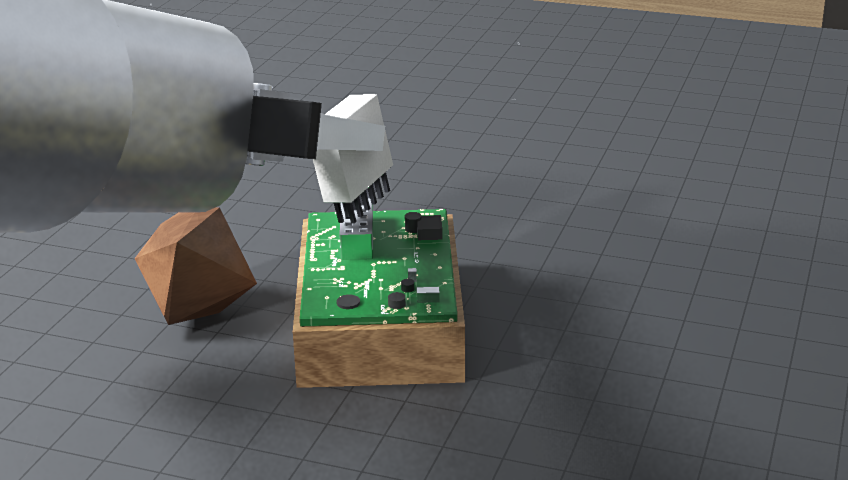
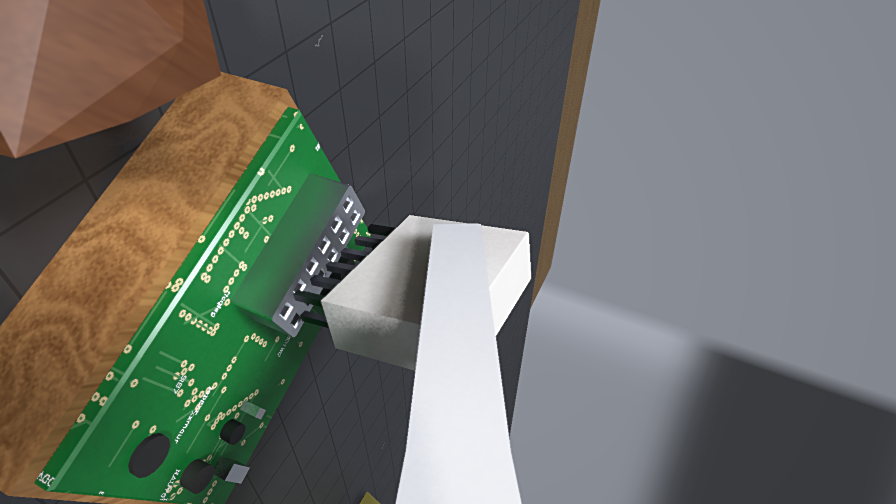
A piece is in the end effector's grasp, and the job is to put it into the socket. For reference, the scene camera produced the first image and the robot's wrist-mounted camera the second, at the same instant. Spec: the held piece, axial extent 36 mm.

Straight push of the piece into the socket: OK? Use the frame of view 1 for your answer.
Not yet. Tilt the piece's back end 11° right and 5° towards the camera, pivoting on its leading end. Roll it 28° counterclockwise, as seen from its back end. Move the piece 3.2 mm left. Then slide it straight in.
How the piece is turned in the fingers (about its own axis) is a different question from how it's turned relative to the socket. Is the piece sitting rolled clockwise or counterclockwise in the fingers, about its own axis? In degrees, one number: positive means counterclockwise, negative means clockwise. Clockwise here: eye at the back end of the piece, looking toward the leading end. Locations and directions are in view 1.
0
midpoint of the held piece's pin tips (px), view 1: (364, 206)
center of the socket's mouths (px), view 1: (356, 213)
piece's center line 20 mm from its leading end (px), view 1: (352, 154)
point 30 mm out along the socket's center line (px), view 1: (353, 136)
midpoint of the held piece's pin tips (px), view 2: (338, 269)
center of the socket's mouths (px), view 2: (322, 260)
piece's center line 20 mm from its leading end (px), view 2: (421, 286)
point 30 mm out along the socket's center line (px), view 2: (455, 309)
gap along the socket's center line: 2.5 mm
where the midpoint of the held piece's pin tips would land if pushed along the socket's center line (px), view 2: (328, 265)
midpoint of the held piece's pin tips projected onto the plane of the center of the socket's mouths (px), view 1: (365, 212)
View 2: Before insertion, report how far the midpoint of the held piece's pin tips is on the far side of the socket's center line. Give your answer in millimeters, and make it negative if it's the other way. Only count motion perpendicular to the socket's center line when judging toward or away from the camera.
+3.1
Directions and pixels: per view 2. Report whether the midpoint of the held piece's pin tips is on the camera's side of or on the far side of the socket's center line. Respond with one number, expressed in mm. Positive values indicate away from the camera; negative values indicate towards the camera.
+3.1
